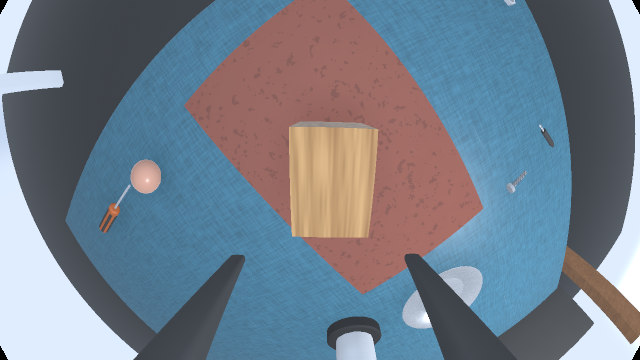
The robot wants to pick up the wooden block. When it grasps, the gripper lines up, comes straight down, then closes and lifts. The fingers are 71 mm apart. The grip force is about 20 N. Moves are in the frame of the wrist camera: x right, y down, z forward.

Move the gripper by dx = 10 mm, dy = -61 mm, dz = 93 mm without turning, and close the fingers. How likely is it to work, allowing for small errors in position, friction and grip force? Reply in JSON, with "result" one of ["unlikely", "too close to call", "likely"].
{"result": "likely"}

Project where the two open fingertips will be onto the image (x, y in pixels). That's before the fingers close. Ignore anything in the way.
[291, 149] and [376, 148]

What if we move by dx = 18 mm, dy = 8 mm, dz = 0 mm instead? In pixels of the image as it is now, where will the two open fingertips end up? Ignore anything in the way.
[286, 277] and [437, 269]

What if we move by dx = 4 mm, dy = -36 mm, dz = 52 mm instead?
[274, 178] and [382, 178]

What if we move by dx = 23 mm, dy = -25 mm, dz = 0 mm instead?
[293, 204] and [450, 200]

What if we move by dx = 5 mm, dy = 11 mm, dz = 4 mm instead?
[259, 278] and [408, 275]
